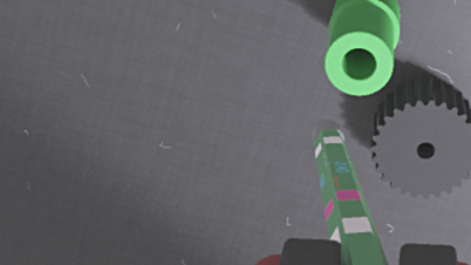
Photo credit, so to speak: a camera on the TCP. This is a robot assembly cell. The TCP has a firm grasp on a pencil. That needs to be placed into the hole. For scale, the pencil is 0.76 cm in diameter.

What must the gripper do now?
Tilt the pencil's rear end 6° to the left and 16° further from the camera, pivoting on its leading end. Shift the pencil 5.4 mm to the right and 1.5 mm further from the camera. Then guide it straight in.
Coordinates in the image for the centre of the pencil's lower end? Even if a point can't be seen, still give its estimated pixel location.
(326, 132)
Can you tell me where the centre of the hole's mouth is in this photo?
(358, 64)
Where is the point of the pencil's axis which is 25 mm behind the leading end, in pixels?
(332, 156)
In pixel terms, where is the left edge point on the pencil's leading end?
(316, 131)
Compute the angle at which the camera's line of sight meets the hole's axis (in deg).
22°
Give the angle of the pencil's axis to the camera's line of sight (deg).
12°
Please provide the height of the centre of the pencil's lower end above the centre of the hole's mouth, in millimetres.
54.8 mm
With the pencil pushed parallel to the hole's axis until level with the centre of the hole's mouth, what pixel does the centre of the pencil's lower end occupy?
(343, 57)
